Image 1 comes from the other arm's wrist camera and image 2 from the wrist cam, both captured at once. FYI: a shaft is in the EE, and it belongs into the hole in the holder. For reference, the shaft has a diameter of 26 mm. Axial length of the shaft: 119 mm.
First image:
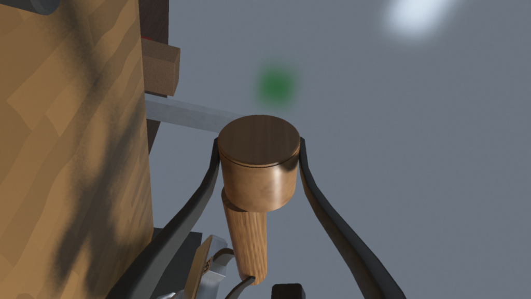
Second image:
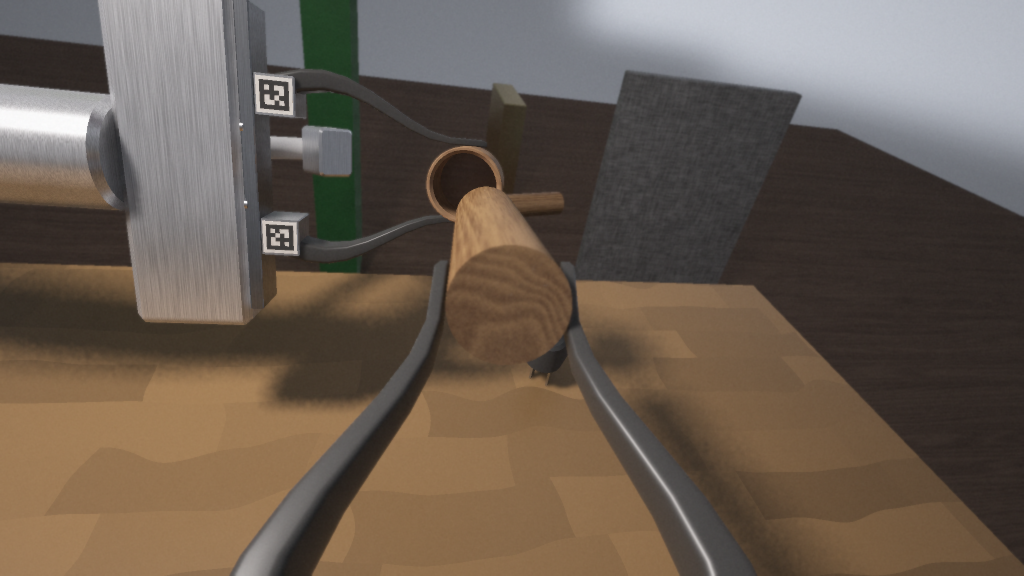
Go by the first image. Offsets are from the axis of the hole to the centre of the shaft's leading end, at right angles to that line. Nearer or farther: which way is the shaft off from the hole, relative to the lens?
Farther

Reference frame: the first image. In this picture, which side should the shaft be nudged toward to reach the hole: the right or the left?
It should be nudged toward the right.

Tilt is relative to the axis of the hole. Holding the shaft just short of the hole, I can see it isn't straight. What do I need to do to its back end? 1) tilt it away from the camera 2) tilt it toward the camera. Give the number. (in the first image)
2

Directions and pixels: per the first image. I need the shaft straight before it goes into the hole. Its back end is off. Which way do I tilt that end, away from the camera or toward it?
Toward the camera.

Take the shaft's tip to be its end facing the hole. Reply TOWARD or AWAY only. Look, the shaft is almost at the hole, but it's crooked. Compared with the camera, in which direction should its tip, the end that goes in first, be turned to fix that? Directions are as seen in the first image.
AWAY
